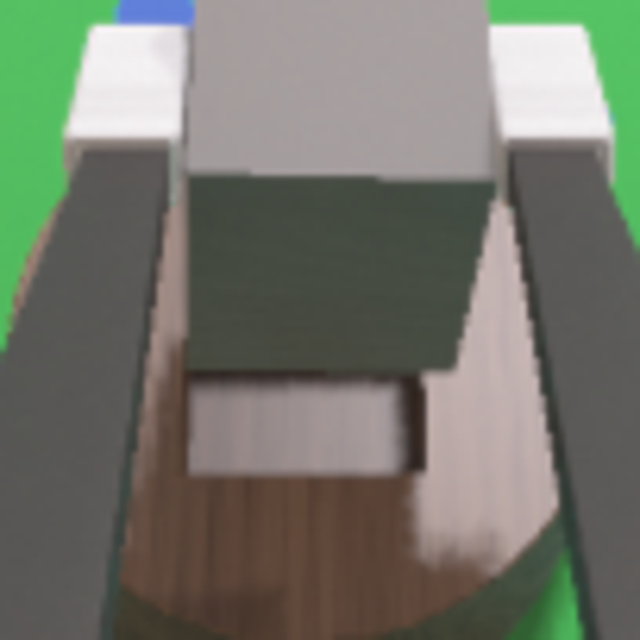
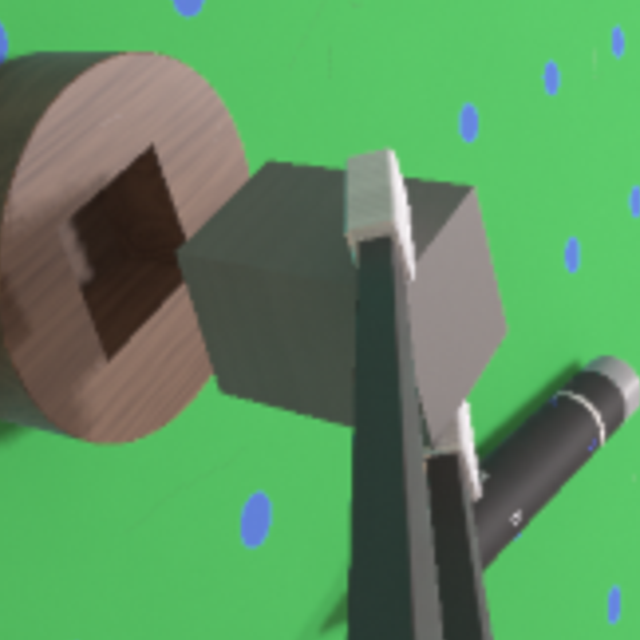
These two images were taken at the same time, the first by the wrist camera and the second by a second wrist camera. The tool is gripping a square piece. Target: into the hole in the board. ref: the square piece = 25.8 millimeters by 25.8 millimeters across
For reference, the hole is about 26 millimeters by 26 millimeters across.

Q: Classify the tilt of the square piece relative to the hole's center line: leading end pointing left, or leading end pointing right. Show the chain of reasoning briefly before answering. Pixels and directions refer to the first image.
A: Leading end at (320, 247)
30 mm back along its center line: (336, 87)
If it were straight, that would be at (320, 83)
The difference has a component of 16.2 px right
At about 11.23 px/mm, that's 16.2 / 11.23 = 1.4 mm
Its tail end leans asin(1.4 / 30) = 3° that way, so its leading end points left
Answer: left
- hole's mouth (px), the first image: (303, 354)
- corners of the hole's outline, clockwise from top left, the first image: (188, 244), (419, 244), (428, 473), (177, 473)
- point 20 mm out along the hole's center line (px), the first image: (302, 265)
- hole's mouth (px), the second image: (131, 249)
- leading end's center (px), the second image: (244, 273)
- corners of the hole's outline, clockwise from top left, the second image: (56, 228), (152, 142), (196, 268), (107, 363)
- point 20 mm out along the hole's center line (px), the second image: (223, 261)
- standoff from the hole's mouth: 23.5 mm
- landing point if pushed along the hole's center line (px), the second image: (134, 258)
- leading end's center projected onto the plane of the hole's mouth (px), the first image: (320, 353)
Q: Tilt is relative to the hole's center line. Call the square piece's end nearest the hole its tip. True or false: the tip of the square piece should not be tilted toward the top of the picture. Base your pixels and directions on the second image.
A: True
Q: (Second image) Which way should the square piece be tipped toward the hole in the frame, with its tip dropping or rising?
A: dropping
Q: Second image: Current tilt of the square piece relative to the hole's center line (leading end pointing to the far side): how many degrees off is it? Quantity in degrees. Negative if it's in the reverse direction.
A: -1
